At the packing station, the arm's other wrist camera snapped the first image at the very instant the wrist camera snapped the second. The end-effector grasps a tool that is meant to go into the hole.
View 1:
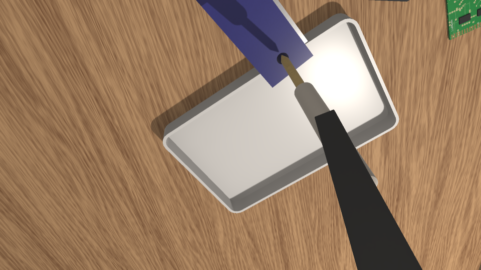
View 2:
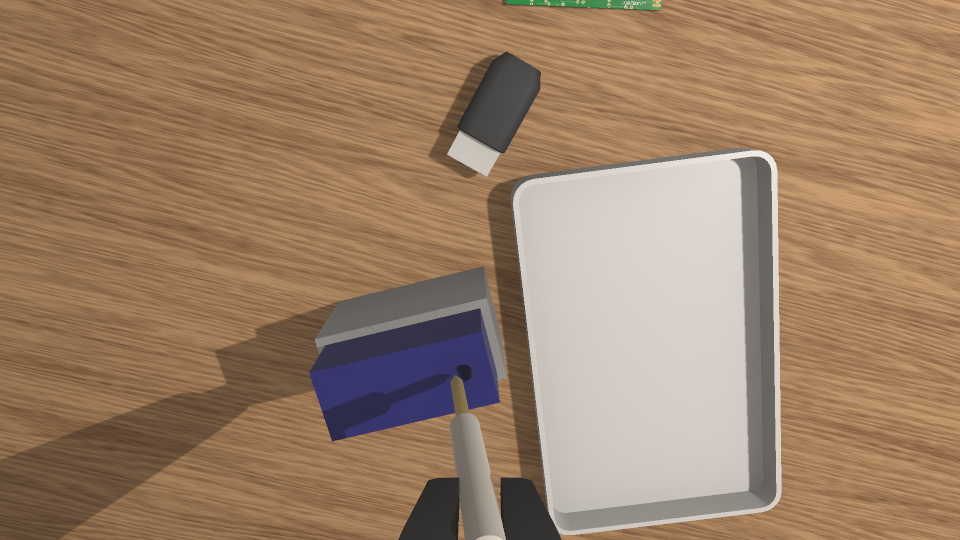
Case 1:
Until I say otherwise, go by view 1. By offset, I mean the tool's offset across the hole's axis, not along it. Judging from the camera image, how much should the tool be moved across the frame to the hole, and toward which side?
1 mm toward the right

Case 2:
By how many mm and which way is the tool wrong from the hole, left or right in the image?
1 mm left

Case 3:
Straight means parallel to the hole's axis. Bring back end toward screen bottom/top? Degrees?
Toward screen top, 5°

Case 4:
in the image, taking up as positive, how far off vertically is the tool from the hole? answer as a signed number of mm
+3 mm

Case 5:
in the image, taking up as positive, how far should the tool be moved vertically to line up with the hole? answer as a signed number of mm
-3 mm

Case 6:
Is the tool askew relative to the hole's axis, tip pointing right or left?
Left

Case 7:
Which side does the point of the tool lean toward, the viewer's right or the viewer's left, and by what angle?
The viewer's left, 3°
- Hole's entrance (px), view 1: (282, 58)
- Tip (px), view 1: (281, 55)
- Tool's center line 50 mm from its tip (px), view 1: (313, 106)
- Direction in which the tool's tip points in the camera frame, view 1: [-0.16, -0.60, 0.78]
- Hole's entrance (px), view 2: (463, 372)
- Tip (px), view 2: (455, 375)
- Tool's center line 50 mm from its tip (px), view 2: (468, 447)
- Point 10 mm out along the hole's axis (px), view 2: (463, 384)
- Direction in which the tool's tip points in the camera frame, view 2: [-0.11, -0.24, 0.96]
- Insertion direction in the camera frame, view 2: [-0.02, -0.25, 0.97]
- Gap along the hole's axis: 2 mm
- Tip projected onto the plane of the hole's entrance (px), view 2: (455, 372)
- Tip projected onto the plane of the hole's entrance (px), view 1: (280, 54)

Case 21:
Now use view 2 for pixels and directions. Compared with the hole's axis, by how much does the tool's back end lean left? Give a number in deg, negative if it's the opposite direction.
-5

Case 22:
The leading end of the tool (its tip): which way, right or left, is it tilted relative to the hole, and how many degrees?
Left, 5°
